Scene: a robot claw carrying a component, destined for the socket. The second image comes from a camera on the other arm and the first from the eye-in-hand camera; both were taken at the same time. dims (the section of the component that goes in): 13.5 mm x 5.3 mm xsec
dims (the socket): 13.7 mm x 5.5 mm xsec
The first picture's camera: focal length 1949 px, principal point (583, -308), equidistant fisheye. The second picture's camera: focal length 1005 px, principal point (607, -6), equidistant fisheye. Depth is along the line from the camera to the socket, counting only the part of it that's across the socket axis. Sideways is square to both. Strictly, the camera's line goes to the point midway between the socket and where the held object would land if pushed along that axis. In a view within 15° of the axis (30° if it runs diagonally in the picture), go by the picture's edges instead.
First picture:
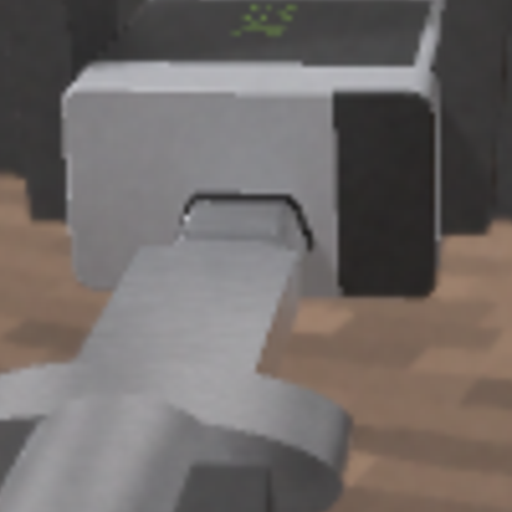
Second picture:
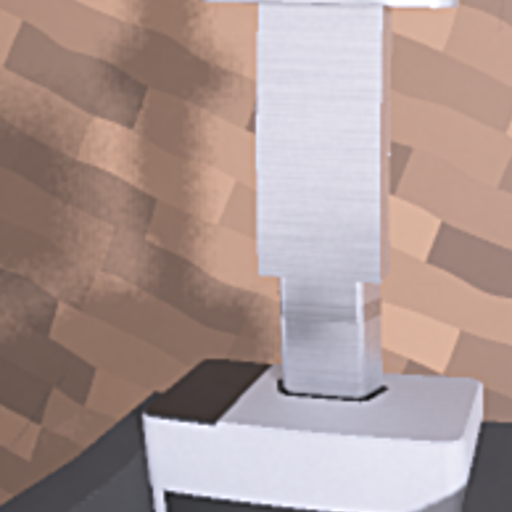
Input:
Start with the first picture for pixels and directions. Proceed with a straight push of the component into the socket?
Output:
Yes. It's lined up and straight, so slide it straight in.

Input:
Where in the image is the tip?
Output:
(243, 223)

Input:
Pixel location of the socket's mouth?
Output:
(244, 223)

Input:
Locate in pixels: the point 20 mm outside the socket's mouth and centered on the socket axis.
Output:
(213, 292)

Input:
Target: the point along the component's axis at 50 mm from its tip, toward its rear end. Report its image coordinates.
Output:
(153, 425)

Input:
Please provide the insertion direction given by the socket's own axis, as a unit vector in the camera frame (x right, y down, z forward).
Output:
[-0.01, -0.08, 1.00]

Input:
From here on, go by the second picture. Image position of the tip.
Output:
(328, 388)

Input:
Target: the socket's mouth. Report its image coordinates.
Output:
(328, 390)

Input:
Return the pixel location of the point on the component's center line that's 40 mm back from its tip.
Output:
(324, 79)

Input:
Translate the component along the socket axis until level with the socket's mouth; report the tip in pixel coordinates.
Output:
(328, 390)

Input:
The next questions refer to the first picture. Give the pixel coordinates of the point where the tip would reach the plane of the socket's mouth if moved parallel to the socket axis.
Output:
(244, 223)
